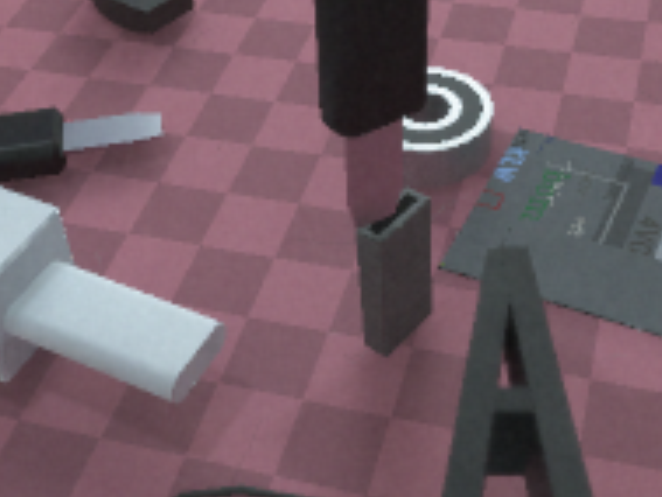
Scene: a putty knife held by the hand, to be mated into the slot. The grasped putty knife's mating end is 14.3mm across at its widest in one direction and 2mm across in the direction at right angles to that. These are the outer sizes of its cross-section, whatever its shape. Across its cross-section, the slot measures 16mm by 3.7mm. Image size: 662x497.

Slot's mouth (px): (393, 213)

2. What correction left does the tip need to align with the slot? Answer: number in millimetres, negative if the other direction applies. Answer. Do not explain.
-5

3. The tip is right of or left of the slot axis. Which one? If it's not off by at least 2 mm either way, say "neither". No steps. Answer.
Left
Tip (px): (375, 220)

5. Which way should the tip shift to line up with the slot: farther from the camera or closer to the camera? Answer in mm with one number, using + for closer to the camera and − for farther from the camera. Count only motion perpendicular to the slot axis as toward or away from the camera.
-4
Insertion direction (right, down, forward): [0.07, 0.75, 0.66]
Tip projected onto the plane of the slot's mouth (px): (375, 226)
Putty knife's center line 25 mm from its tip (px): (373, 138)

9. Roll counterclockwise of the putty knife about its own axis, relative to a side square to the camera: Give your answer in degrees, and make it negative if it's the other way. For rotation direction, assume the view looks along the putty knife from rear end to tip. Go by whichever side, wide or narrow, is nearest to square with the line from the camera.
33

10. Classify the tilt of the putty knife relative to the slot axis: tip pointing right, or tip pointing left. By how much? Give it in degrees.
2° left

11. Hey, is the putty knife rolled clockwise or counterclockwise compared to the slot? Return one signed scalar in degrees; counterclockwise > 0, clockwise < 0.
-17

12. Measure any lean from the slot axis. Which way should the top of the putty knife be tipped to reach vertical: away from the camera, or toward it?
toward

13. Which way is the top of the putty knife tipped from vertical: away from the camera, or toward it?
away
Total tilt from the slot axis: 3°
